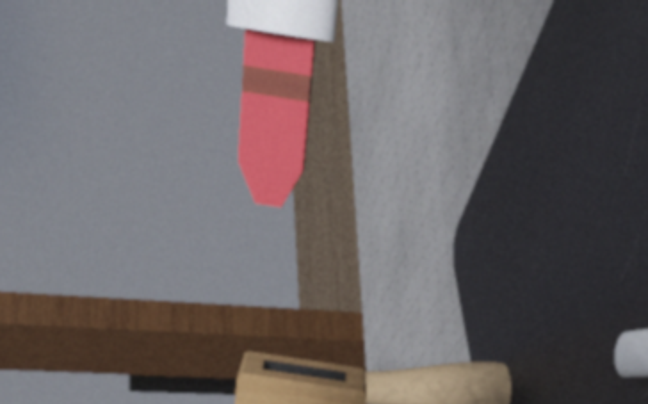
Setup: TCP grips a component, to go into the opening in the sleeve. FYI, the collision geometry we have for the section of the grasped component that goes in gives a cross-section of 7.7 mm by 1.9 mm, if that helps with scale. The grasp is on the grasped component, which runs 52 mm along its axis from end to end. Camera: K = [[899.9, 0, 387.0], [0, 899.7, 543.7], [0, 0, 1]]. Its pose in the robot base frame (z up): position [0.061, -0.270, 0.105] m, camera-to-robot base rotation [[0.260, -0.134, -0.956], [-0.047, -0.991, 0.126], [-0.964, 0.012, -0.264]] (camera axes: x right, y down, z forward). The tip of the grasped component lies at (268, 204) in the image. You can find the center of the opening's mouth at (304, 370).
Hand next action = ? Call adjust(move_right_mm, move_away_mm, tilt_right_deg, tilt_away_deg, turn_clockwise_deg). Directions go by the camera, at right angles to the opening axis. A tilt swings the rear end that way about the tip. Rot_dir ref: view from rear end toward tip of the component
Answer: adjust(6.1, -26.2, 2, -2, -6)
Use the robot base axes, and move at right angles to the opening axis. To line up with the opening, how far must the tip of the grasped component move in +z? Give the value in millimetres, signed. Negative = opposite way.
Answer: -1.6
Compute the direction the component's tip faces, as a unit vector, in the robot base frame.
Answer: [-0.61, -0.79, 0.02]
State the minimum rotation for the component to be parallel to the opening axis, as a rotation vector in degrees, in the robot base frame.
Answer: [-1, 1, -2]
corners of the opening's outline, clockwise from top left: (264, 359), (346, 372), (345, 382), (261, 369)
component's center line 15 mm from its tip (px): (278, 68)
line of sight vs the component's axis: 81 deg
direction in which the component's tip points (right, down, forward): [-0.14, 0.86, 0.48]
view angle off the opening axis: 70 deg
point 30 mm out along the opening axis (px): (346, 51)
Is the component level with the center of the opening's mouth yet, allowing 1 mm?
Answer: no
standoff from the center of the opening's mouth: 10.9 mm
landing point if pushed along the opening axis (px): (260, 291)
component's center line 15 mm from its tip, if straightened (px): (282, 69)
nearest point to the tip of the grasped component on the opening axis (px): (318, 267)
